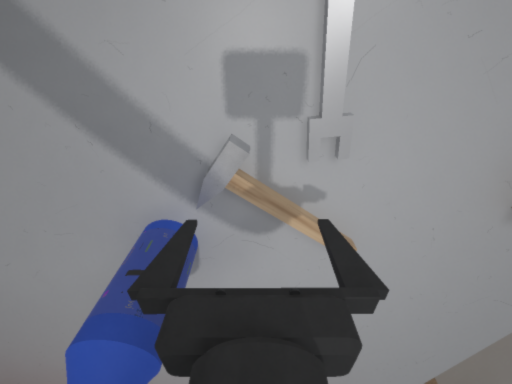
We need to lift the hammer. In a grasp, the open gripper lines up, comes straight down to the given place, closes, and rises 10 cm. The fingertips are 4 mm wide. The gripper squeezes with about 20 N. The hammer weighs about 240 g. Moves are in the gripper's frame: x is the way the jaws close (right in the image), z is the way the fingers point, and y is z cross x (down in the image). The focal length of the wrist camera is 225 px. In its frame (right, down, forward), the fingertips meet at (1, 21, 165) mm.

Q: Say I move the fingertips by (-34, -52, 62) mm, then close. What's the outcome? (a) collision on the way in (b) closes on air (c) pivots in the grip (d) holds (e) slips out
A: b
